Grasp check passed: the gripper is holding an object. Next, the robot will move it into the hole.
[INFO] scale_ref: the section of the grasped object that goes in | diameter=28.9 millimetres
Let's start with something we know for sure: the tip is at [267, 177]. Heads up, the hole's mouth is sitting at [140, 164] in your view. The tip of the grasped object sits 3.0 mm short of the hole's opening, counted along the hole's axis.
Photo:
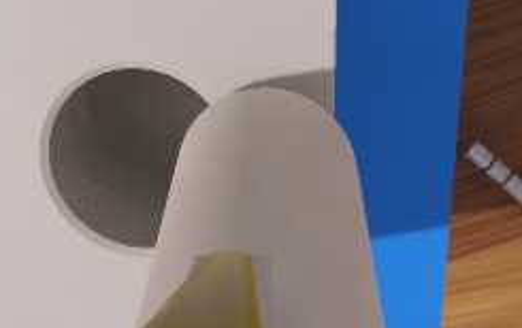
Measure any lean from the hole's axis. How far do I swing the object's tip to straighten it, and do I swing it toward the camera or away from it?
2°, away from the camera

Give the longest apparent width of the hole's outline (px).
191

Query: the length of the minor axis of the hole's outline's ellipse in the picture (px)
174

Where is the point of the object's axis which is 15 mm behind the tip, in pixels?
[266, 211]

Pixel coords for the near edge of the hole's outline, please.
[152, 72]

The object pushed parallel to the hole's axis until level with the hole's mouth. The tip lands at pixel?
[267, 172]

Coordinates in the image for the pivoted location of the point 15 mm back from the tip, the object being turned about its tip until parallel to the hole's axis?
[268, 207]
